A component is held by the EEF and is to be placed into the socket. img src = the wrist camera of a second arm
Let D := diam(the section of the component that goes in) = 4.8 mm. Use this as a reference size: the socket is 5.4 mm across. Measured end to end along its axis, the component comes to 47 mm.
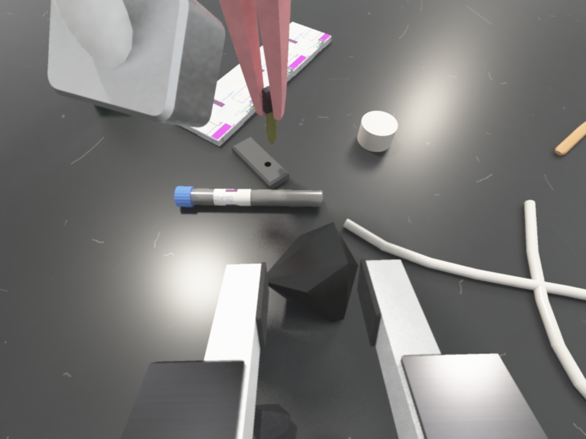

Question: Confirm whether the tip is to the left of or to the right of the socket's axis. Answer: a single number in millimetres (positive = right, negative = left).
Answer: 4.0

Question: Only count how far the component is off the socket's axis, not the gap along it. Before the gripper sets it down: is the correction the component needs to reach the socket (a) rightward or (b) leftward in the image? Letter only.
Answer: b
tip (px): (272, 143)
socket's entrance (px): (267, 164)
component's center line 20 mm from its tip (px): (271, 122)
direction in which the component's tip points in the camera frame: [-0.02, 0.53, 0.85]
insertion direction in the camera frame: [-0.02, 0.53, 0.85]
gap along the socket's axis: 21.3 mm
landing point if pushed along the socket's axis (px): (272, 162)
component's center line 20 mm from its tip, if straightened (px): (271, 122)
